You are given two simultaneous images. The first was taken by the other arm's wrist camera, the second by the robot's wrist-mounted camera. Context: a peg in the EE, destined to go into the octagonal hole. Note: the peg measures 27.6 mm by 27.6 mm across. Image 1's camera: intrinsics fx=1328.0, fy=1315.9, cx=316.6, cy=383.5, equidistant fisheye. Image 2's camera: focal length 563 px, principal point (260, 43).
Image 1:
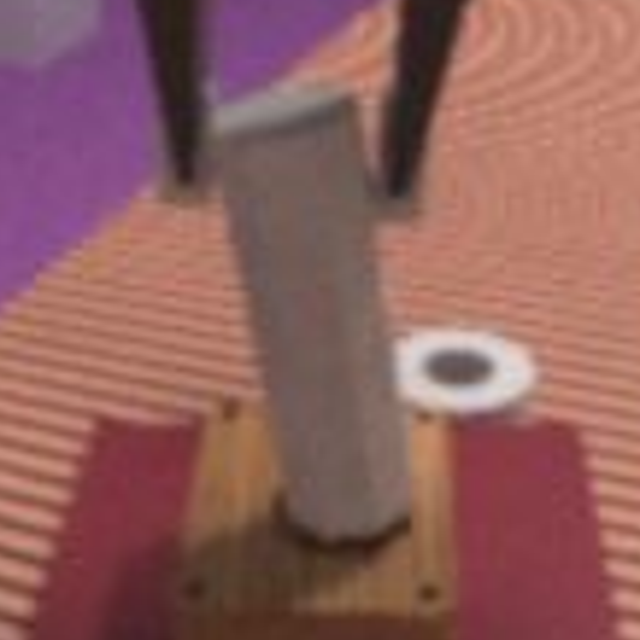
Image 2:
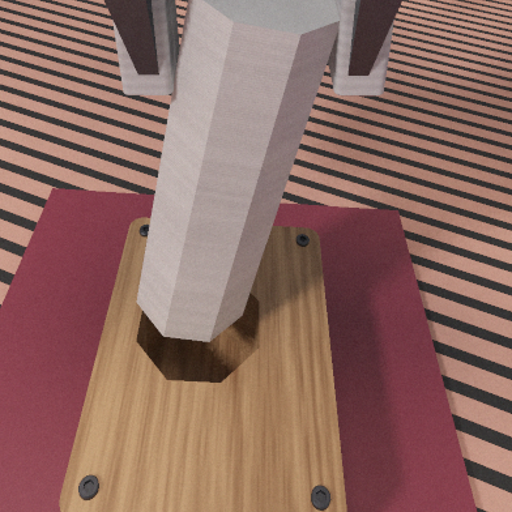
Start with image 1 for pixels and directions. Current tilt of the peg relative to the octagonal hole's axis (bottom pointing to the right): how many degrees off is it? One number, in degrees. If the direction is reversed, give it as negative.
8
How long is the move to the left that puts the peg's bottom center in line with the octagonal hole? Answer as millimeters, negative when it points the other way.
2.6
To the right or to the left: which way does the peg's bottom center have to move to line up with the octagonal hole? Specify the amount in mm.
left, 2.6 mm
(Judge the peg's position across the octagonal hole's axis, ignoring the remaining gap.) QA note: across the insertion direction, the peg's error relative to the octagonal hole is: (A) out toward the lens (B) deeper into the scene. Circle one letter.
A
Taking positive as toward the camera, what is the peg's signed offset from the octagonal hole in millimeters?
+4.0 mm
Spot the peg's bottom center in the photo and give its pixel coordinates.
(352, 495)
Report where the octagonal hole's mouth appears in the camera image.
(341, 511)
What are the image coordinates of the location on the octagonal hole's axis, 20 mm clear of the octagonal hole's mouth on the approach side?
(340, 439)
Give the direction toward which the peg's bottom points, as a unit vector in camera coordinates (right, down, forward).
[0.15, 0.84, 0.53]
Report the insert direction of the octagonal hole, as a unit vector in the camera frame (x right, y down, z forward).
[0.02, 0.84, 0.54]
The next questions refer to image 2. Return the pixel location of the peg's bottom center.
(192, 289)
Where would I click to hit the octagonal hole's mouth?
(200, 320)
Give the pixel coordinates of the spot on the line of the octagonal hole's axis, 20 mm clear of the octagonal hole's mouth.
(202, 272)
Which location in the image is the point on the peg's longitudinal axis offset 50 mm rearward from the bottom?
(226, 151)
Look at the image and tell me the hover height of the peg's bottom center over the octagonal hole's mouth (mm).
7.6 mm
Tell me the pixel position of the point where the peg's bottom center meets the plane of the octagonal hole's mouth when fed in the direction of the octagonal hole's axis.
(191, 306)
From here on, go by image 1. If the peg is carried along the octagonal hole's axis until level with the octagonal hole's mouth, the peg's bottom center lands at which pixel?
(353, 522)
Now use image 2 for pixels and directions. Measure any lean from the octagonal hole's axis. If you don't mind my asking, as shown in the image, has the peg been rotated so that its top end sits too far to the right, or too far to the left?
Its top end sits 8° too far to the right.
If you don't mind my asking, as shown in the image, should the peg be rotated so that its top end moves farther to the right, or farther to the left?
Its top end should move 8° farther to the left.
